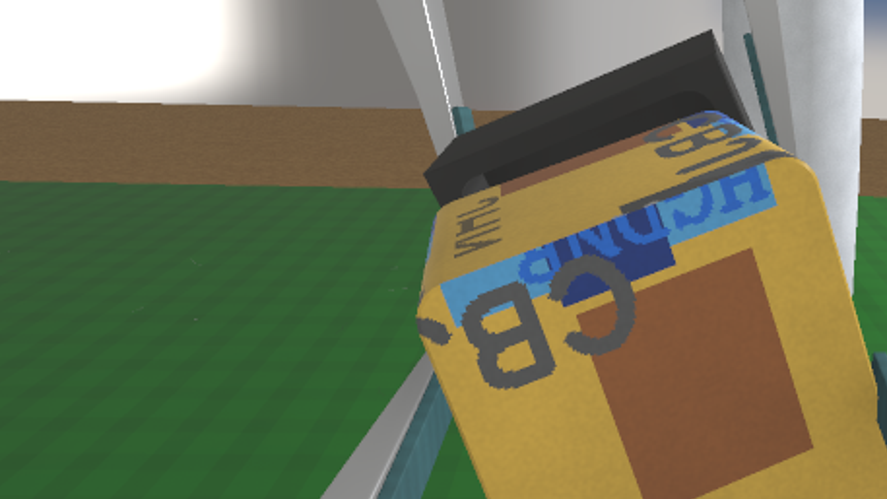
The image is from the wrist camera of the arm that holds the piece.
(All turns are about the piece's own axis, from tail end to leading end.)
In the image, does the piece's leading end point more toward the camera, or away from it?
away
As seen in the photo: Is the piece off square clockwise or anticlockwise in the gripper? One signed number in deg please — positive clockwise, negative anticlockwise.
-18
